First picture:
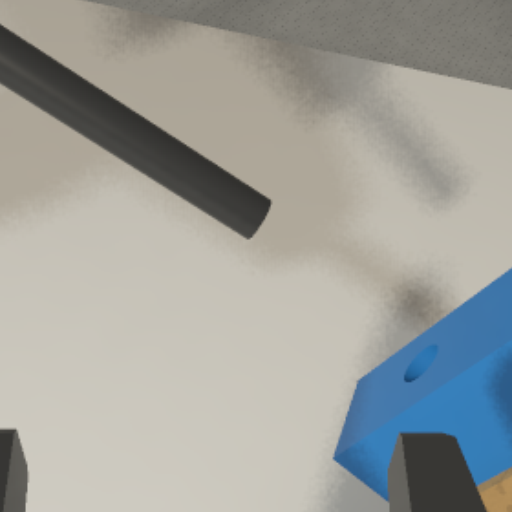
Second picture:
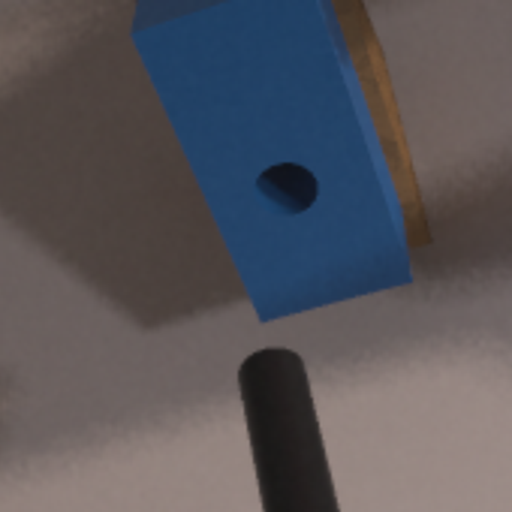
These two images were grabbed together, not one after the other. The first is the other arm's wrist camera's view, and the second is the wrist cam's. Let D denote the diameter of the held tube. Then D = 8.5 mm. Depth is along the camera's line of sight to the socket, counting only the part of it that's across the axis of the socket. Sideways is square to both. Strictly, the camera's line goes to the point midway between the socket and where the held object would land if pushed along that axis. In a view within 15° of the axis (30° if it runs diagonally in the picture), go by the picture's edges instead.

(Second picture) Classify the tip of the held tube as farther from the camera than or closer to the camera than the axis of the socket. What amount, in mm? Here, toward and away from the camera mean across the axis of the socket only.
farther, 2 mm
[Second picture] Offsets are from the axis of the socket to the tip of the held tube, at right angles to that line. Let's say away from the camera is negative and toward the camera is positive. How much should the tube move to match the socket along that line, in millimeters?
+2 mm
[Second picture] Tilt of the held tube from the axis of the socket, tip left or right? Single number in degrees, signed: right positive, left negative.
-7
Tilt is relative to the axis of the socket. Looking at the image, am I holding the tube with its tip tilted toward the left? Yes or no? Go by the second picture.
Yes
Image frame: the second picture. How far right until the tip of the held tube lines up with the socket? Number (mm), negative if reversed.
3
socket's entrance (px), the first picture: (420, 363)
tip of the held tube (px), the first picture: (259, 219)
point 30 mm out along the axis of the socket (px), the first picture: (308, 268)
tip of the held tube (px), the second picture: (271, 373)
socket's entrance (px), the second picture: (286, 189)
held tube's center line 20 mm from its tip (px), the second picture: (295, 485)
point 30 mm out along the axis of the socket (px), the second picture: (289, 302)
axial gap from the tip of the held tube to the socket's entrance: 43 mm
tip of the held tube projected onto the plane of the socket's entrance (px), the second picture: (269, 200)
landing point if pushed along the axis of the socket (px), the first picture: (419, 356)
